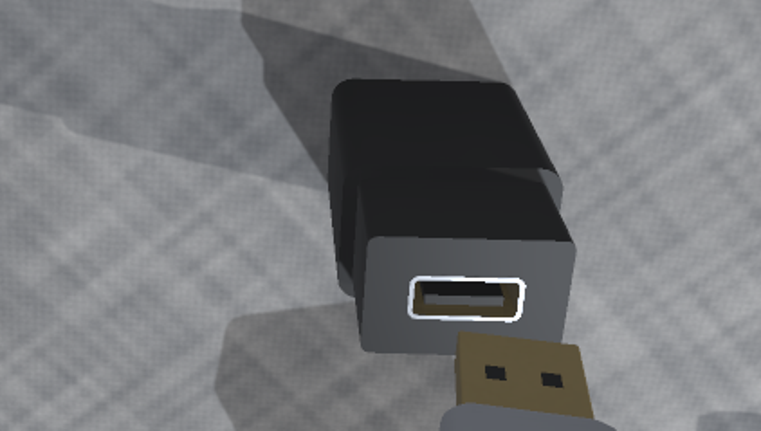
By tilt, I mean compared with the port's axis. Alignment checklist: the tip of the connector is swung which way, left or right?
right

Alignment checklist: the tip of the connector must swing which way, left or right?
left

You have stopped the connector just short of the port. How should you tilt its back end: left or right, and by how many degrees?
Right, 8°

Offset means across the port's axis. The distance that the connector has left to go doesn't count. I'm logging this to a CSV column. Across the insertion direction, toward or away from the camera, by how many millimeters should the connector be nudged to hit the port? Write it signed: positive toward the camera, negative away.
-5.8

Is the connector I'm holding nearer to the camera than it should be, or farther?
It's nearer than it should be.

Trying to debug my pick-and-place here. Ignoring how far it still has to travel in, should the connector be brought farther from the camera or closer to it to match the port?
Farther

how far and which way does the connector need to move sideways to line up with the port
3.4 mm left

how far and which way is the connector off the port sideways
3.4 mm right

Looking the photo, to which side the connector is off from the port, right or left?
Right
